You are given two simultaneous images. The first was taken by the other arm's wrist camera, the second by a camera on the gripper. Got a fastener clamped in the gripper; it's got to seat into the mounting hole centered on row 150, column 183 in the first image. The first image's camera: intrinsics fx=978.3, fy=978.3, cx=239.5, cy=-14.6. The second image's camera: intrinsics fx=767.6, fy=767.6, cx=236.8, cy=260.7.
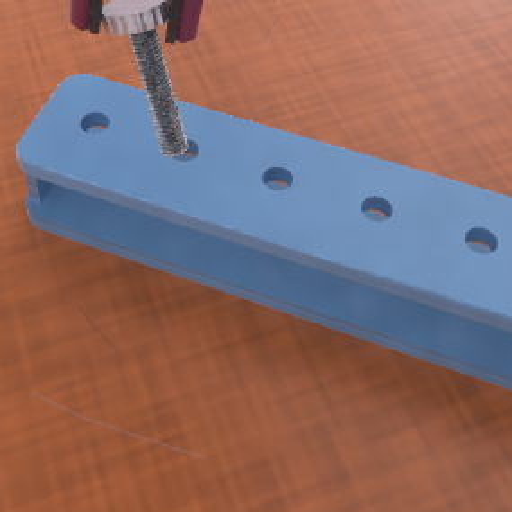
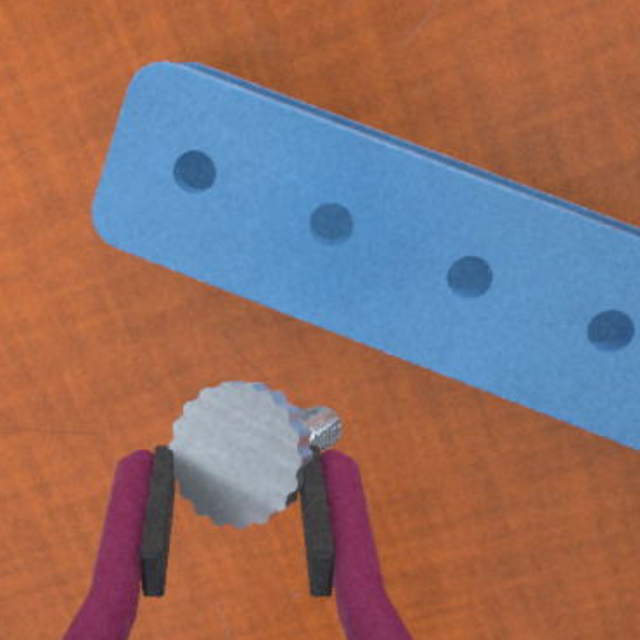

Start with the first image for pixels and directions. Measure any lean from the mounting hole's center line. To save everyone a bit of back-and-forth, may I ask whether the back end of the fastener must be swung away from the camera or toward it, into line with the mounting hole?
Toward
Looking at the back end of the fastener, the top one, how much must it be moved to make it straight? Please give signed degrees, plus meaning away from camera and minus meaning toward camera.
-22°
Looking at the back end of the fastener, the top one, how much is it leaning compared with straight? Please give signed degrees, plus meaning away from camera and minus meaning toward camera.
+22°
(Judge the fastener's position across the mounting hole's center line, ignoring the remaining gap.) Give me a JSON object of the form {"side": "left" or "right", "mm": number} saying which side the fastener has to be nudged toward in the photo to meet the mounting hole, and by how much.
{"side": "right", "mm": 2.0}
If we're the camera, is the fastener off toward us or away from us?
toward us
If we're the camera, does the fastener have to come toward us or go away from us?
away from us
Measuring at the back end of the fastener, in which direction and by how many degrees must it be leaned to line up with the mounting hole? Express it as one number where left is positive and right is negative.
-13°
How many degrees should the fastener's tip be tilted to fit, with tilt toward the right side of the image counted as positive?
-13°
